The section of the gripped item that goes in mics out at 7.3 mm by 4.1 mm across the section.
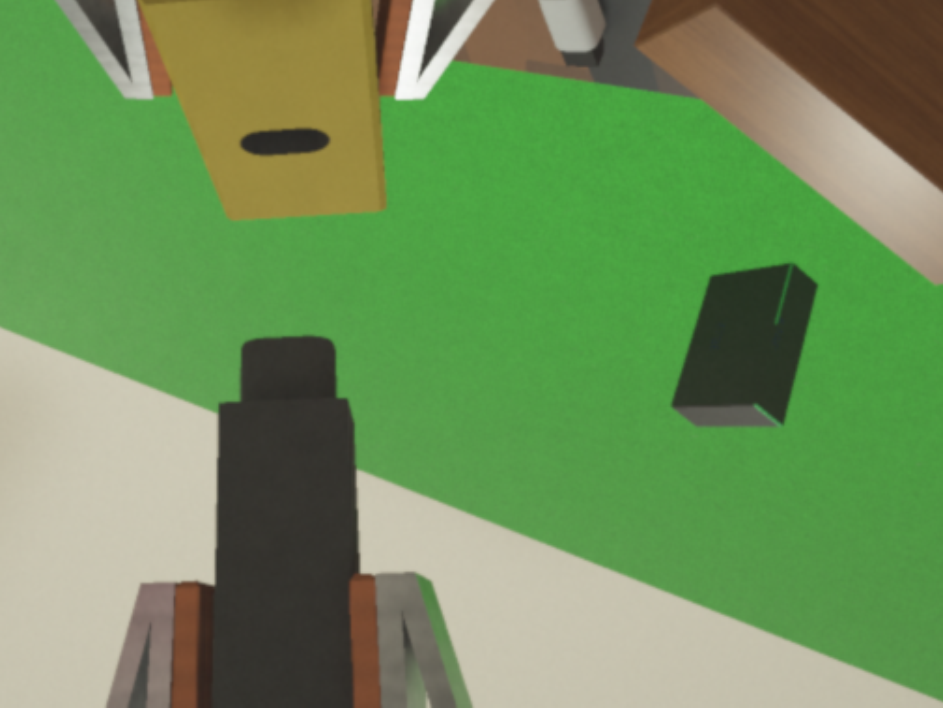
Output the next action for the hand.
It's lined up and straight, so push it straight in.

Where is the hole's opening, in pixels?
[284, 142]

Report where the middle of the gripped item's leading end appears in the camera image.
[287, 344]

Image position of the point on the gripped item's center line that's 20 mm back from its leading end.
[291, 633]

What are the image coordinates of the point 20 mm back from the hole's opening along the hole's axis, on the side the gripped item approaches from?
[288, 375]

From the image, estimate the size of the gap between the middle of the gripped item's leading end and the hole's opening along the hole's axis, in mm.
17.6 mm

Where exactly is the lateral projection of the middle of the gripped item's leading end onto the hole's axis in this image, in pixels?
[287, 343]

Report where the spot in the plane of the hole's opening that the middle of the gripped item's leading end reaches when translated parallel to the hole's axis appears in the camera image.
[284, 143]
